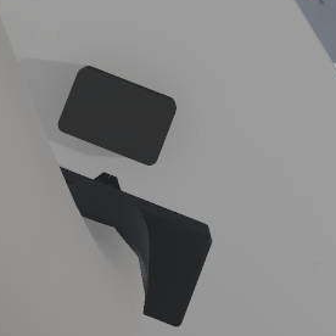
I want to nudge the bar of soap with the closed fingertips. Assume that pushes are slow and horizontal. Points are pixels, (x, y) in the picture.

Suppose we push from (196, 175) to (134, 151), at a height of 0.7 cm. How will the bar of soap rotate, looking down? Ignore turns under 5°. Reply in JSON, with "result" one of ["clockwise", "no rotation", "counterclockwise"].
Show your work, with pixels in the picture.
In the picture, it goes mostly left.
The center of mass is at (118, 114).
The push's line passes below the center of mass.
Pushing left, below the center of mass, turns it clockwise.
Answer: {"result": "clockwise"}
